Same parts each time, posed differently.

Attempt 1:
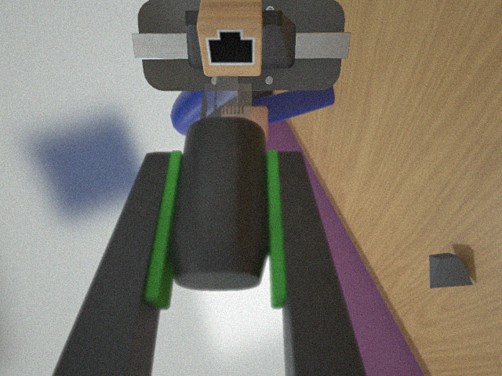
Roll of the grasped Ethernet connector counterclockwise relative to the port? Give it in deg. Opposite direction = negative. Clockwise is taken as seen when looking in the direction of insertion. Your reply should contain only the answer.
0.0
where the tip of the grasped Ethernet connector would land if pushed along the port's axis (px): x=231, y=51

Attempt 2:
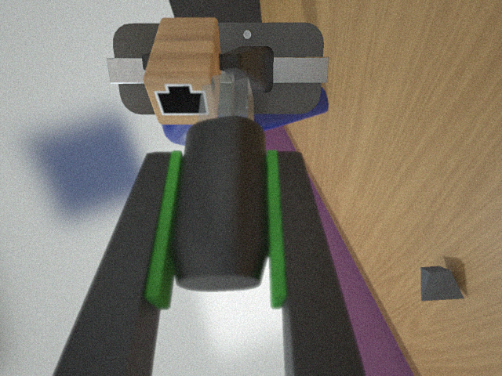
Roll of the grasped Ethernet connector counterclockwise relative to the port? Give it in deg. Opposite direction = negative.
11.7
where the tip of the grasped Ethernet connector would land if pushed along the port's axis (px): x=228, y=82

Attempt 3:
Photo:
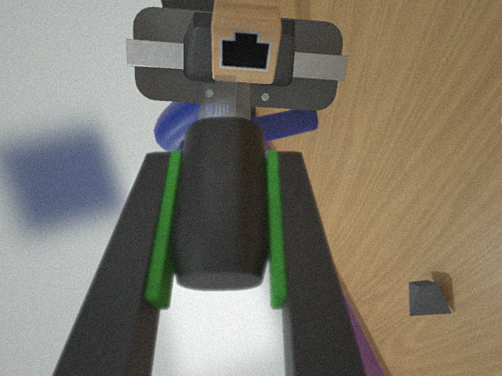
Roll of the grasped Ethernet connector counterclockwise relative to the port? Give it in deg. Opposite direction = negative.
4.6
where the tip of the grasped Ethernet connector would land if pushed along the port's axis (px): x=228, y=67

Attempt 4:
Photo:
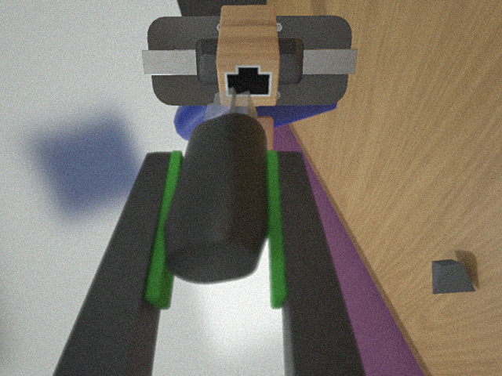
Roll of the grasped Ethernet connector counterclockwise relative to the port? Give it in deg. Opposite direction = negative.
20.0
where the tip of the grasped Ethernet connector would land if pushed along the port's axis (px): x=233, y=78

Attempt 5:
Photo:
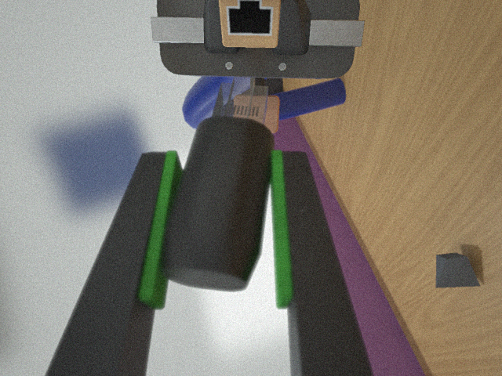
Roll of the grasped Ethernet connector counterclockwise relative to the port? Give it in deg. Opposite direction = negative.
0.0
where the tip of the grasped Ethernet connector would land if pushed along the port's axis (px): x=249, y=31

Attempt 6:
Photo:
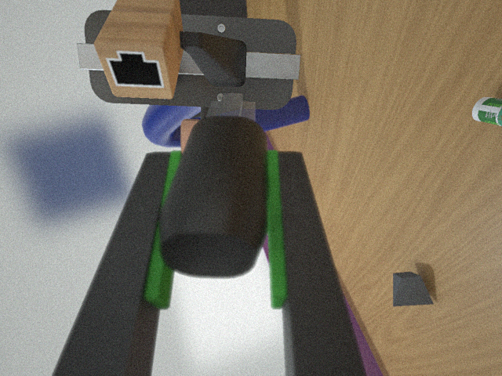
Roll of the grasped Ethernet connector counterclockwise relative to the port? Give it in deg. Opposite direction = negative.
3.5
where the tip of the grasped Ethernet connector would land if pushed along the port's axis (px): x=234, y=89

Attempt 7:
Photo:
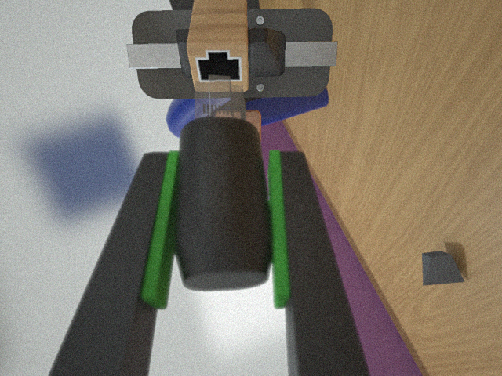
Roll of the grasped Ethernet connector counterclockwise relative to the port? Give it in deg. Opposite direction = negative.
-9.1
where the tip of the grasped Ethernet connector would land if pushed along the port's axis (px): x=220, y=49

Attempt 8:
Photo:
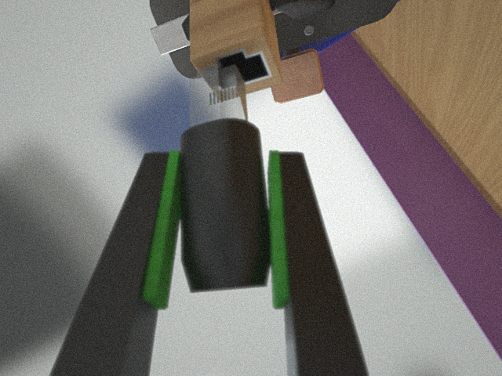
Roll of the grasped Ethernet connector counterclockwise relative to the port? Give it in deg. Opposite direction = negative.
-0.3
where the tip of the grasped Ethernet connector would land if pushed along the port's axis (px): x=217, y=78
